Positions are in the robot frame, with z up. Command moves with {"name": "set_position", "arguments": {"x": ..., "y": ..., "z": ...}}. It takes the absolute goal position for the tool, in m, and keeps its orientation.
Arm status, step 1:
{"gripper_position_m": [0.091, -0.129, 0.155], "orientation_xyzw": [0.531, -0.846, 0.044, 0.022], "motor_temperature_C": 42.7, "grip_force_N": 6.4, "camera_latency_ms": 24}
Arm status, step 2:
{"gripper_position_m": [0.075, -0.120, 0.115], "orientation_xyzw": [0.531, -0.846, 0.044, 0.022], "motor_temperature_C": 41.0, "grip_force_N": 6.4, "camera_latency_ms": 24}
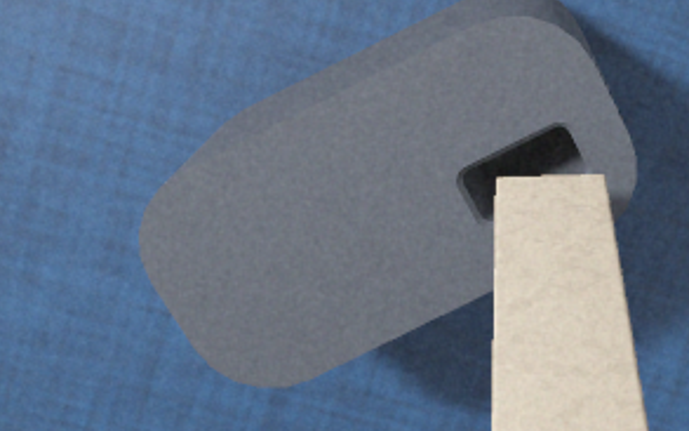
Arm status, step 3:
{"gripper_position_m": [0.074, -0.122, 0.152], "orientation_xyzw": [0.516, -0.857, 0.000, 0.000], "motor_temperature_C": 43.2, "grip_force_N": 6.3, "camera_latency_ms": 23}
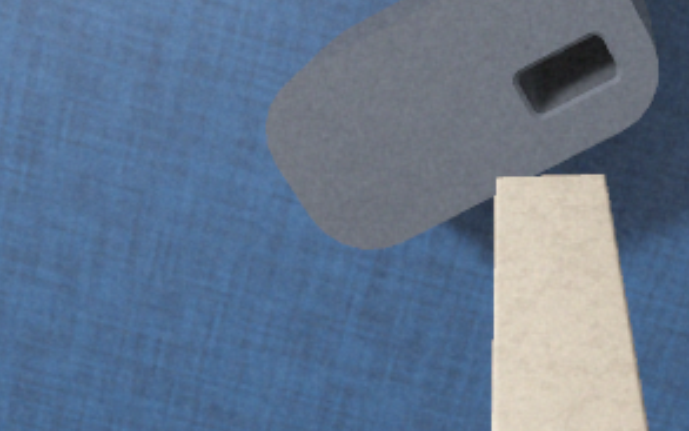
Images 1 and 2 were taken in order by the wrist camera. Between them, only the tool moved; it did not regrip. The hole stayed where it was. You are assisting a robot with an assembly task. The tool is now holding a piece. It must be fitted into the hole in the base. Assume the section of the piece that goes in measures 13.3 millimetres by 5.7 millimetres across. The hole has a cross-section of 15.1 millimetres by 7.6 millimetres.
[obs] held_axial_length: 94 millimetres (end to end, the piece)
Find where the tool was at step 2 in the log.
[0.075, -0.120, 0.115]
